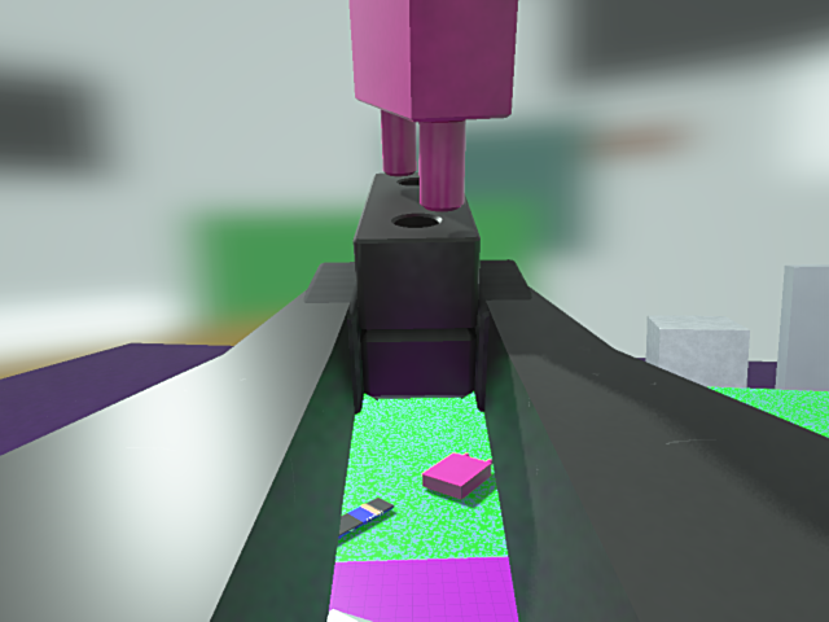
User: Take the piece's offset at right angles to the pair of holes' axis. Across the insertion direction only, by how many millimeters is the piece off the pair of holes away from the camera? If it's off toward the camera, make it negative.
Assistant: -2.1 mm
